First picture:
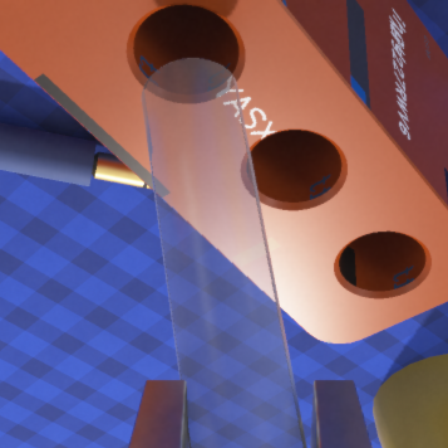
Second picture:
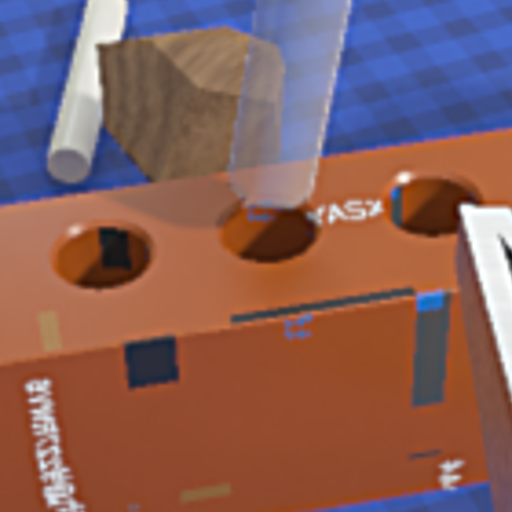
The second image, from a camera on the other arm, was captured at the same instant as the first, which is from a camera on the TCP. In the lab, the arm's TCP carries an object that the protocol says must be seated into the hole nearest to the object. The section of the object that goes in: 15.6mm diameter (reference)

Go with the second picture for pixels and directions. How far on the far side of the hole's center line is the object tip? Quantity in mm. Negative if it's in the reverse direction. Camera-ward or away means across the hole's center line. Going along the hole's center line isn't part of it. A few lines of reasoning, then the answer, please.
The second picture: tip at (269, 187), hole at (268, 227)
The first picture: tip at (189, 91), hole at (186, 55)
Let g be the gap along the axis, d the offset away from the second picture's camera, and s the offset to the right in the second picture
s ≈ 0.4 mm
In the second picture it looks 7.4 mm out along the axis: 0.76 g + 0.65 d = 7.4
In the first picture it looks 5.4 mm out along the axis: 0.6 g - 0.42 d + 0.68 s = 5.4
Solving: g = 9.1 mm, d = 0.8 mm
Final answer: 0.8
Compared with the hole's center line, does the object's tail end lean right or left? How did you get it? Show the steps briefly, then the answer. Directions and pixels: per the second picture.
Tip at (269, 187)
30 mm back along its center line: (296, 42)
If it were straight, that would be at (265, 50)
The difference has a component of 30.5 px right
At about 5.88 px/mm, that's 30.5 / 5.88 = 5.2 mm
Its tail end leans asin(5.2 / 30) = 10° that way, so its tip points left
Final answer: Right
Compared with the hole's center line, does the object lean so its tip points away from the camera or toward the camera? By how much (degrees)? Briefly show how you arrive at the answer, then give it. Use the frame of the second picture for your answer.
If it were straight, the object would be seen about 51° from end-on
It's seen about 57° from end-on
Its tail end leans 57 - 51 = 6° away from the camera, so its tip points toward the camera
Final answer: Toward, 6°
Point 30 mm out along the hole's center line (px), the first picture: (177, 183)
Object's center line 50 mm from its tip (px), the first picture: (232, 355)
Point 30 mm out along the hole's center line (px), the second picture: (264, 96)
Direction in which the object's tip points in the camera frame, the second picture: [-0.12, 0.77, 0.62]
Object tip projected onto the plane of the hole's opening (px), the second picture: (270, 224)
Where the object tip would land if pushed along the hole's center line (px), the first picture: (191, 55)
